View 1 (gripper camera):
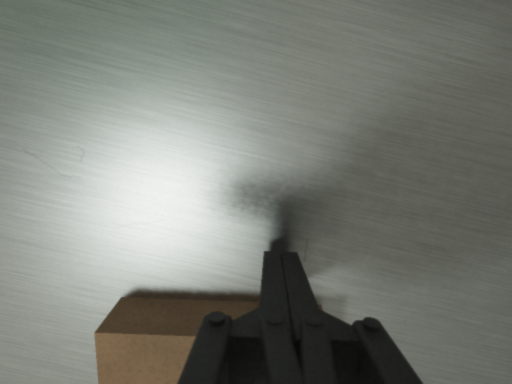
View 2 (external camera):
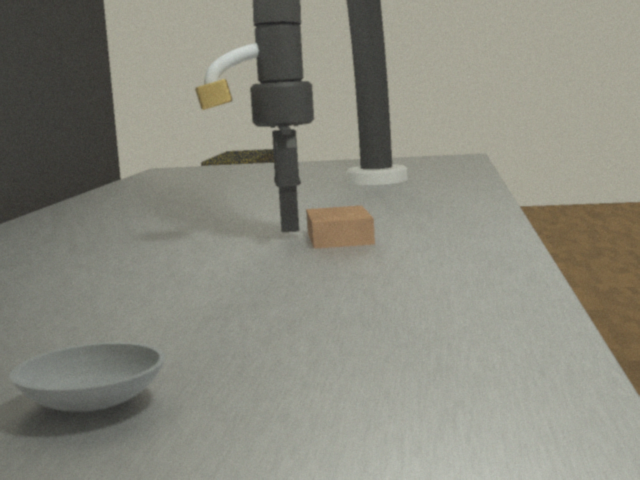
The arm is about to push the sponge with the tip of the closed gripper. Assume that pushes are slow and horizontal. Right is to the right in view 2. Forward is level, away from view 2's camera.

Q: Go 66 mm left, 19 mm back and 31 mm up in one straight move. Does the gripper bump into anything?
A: No
